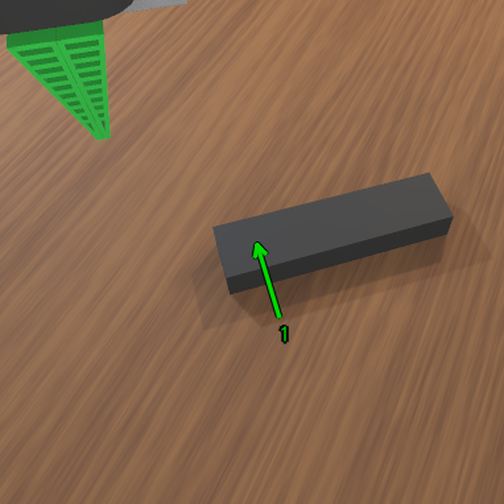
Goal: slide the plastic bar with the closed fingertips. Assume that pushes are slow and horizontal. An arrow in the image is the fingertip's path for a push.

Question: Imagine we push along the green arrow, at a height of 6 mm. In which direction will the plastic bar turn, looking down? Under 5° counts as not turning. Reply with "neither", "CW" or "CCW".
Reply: CW
